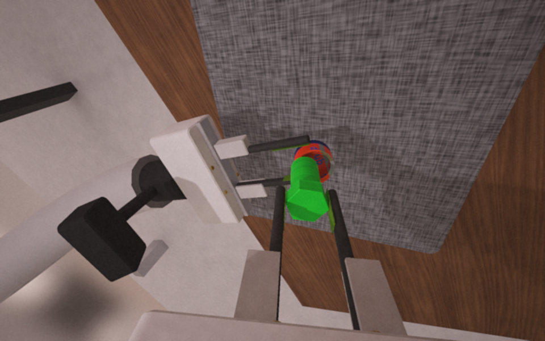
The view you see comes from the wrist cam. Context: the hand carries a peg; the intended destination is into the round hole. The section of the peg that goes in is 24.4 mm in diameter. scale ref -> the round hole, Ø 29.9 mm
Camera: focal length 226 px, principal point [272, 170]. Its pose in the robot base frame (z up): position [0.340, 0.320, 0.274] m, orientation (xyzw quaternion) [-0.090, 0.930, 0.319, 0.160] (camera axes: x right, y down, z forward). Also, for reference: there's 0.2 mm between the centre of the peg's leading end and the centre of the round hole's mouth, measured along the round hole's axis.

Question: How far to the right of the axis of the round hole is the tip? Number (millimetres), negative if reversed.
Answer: -9.1
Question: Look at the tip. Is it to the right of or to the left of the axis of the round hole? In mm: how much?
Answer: 9.1 mm left
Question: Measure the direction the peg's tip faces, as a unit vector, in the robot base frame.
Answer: [0.27, 0.13, -0.95]
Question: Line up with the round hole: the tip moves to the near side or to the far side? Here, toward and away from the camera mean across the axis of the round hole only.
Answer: far side
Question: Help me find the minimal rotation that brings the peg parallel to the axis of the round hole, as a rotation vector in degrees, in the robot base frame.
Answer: [0, 0, 0]
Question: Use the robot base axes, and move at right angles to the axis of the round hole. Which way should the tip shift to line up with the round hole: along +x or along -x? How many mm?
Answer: 8.9 mm -x
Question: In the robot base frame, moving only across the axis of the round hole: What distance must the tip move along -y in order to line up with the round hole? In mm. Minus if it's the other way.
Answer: +0.6
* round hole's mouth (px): [314, 167]
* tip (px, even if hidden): [304, 167]
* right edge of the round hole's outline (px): [330, 165]
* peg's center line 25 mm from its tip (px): [305, 182]
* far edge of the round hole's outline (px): [315, 181]
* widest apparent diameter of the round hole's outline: 33 px
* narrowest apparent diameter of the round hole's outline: 28 px
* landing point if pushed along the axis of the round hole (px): [304, 167]
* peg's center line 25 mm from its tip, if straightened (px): [305, 182]
